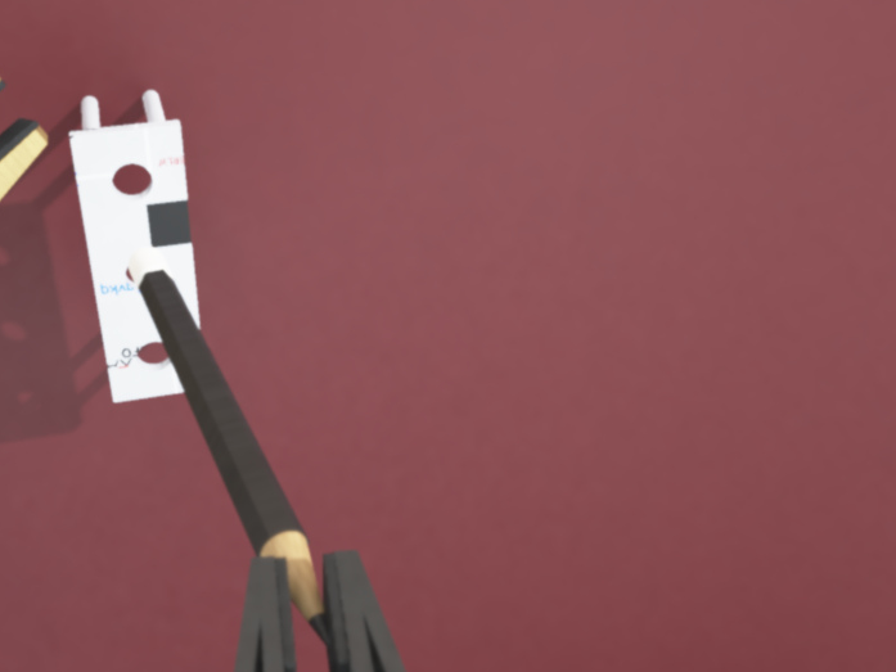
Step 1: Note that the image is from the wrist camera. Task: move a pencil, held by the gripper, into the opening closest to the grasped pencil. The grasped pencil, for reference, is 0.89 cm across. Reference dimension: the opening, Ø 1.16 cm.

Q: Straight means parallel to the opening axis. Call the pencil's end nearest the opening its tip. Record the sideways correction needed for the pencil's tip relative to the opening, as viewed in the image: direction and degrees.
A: Right, 8.3°

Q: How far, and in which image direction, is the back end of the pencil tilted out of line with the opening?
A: 8.3° to the right

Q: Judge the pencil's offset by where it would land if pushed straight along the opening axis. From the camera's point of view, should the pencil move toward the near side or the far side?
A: Toward the near side.
